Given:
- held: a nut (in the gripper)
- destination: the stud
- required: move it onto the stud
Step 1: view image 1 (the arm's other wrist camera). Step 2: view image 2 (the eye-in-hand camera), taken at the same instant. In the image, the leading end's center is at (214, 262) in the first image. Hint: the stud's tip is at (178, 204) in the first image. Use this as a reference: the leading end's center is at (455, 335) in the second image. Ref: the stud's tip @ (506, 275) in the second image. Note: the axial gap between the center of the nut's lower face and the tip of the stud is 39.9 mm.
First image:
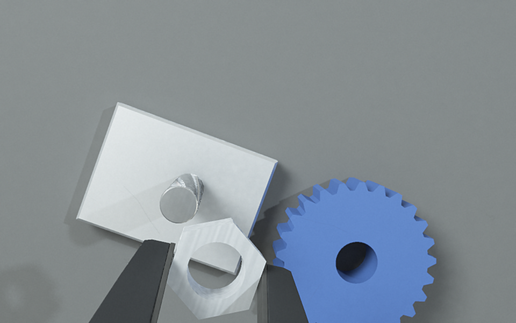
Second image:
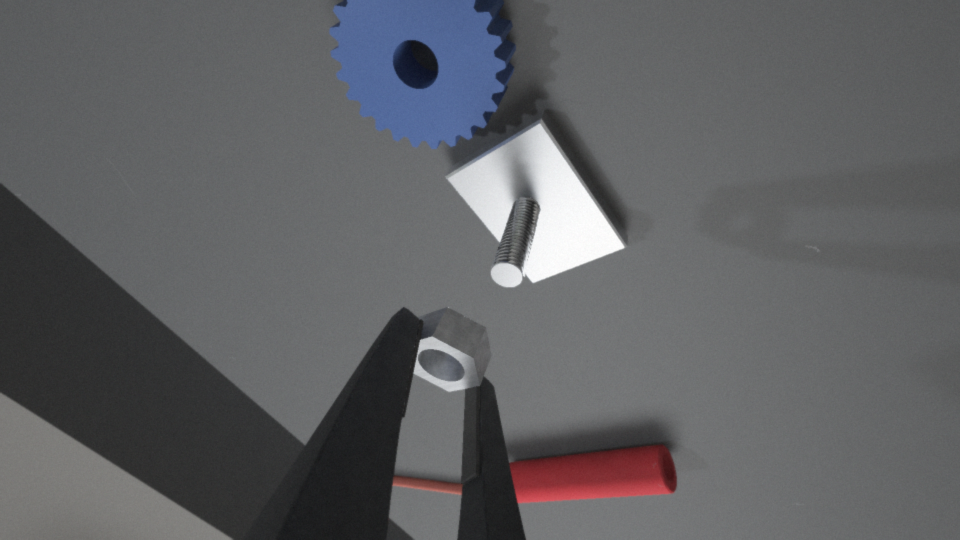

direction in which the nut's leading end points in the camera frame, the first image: [-0.11, -0.02, 0.99]
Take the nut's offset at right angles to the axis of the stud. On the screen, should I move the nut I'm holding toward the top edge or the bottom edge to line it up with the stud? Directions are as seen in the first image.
top
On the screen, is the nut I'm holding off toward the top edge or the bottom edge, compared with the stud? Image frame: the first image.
bottom
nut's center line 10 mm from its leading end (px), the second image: (441, 365)
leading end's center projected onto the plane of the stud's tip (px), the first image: (218, 229)
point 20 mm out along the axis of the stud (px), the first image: (171, 216)
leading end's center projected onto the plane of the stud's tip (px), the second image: (489, 243)
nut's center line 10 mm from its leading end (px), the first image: (216, 271)
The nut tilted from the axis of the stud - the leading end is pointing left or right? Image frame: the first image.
left
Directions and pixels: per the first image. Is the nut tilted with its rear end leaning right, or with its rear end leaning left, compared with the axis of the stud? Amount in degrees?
right, 3.2°
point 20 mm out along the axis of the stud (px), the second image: (493, 317)
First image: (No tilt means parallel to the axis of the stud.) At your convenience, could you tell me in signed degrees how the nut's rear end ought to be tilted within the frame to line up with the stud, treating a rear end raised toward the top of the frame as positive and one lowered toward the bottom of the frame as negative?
-3.3°
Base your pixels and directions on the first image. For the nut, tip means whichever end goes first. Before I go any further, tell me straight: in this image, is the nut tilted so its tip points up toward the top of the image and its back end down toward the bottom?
No
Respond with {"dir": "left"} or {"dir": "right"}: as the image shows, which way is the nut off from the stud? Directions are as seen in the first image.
{"dir": "right"}
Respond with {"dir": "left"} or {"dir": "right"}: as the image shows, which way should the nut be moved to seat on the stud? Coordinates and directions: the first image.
{"dir": "left"}
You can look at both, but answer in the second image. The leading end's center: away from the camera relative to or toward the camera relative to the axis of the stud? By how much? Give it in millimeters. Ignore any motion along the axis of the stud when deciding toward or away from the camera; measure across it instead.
toward, 11.1 mm
